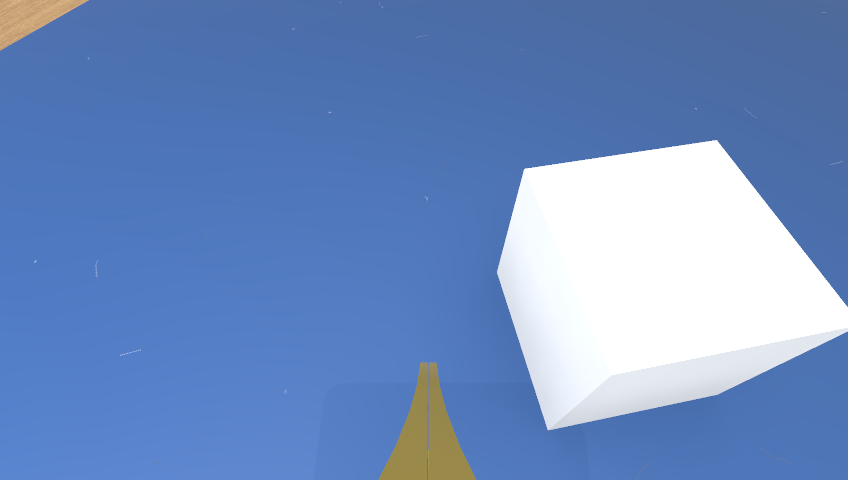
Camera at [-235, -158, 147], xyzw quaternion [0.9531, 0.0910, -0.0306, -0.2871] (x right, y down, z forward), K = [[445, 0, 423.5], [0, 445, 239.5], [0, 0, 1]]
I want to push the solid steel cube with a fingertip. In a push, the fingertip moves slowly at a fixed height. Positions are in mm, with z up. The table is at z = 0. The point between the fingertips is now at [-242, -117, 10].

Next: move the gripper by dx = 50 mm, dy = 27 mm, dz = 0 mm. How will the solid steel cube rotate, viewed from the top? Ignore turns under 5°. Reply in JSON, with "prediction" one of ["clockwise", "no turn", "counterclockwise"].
{"prediction": "no turn"}

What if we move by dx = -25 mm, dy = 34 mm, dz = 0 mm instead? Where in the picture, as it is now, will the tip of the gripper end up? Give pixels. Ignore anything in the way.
[377, 266]

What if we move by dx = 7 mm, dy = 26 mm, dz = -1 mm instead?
[463, 302]
